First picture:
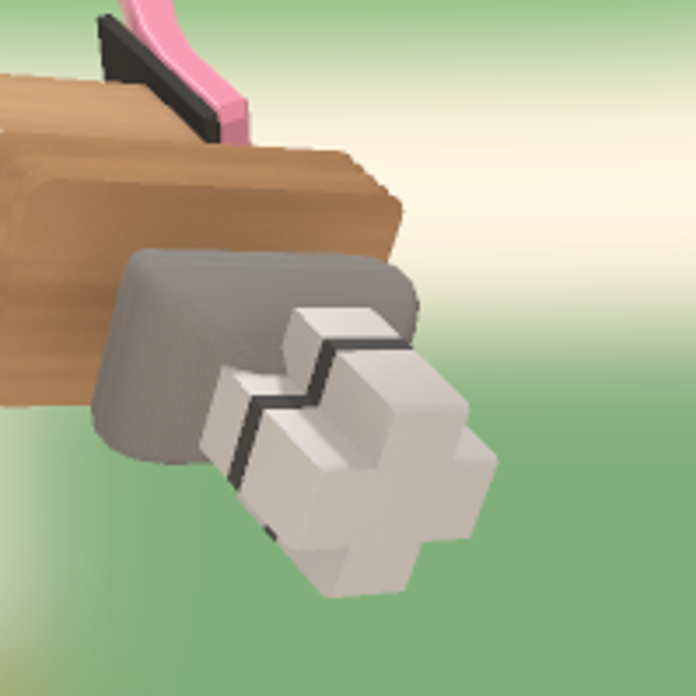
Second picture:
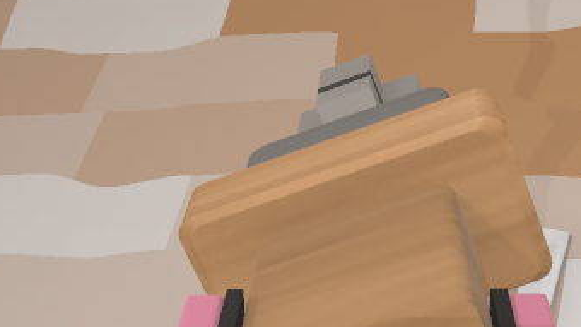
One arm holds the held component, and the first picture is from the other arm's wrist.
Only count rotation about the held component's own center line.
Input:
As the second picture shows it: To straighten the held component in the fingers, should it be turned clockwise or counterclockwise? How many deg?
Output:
21° clockwise
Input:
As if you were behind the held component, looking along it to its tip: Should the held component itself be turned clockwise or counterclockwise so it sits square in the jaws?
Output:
Clockwise
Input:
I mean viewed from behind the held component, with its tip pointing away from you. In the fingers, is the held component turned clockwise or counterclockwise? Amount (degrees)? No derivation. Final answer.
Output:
21° counterclockwise
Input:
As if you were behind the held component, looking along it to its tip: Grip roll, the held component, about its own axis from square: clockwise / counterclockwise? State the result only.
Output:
Counterclockwise
